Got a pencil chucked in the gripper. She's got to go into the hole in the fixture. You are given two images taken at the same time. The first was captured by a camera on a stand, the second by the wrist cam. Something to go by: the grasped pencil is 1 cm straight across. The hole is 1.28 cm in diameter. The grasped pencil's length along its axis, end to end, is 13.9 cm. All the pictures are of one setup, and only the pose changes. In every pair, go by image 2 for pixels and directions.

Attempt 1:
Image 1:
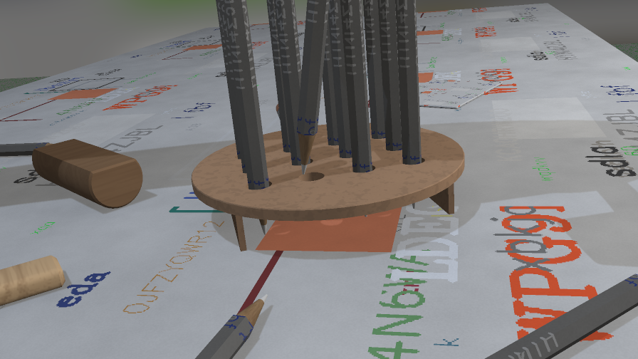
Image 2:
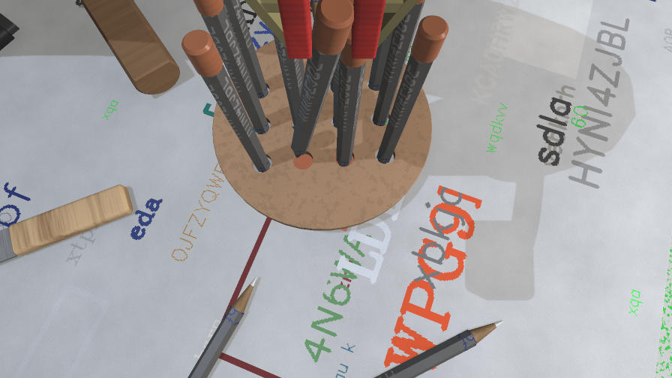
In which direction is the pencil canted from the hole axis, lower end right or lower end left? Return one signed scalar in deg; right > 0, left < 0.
-8

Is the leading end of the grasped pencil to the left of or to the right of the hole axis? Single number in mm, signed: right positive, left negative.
-3

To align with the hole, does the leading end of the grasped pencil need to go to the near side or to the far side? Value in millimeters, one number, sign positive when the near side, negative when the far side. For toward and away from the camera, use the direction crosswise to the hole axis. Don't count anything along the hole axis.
2

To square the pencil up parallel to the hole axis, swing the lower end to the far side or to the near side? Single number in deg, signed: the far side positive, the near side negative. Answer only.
-8
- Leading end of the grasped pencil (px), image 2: (296,157)
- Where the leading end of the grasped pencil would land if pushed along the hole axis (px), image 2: (297,158)

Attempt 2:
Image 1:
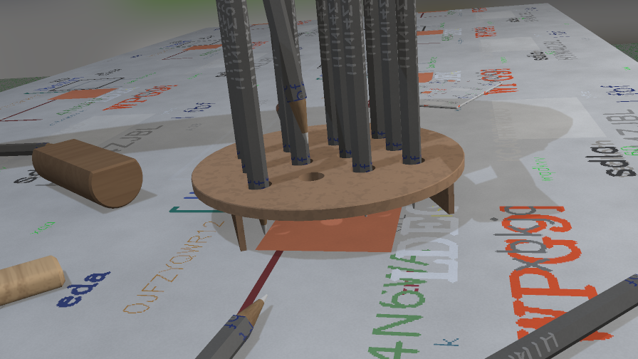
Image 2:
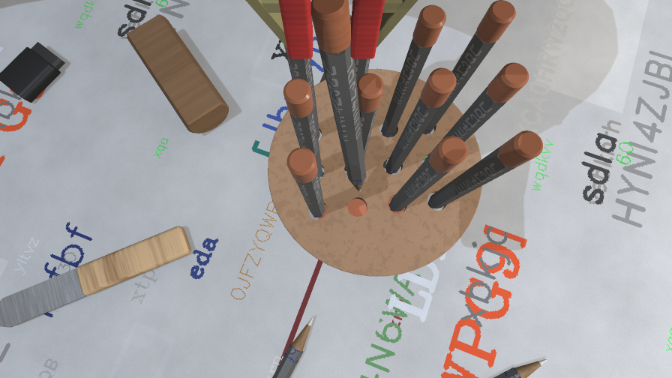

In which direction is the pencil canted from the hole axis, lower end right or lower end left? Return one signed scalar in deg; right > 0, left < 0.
7

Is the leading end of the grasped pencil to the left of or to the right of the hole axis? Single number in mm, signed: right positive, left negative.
0

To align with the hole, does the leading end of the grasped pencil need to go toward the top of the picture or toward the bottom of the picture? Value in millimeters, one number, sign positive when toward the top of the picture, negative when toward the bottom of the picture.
-7

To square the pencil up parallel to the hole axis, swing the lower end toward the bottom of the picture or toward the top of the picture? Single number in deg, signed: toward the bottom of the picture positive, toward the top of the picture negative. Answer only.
-9
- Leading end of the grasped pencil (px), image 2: (359,191)
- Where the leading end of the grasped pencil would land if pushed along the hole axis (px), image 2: (357,195)
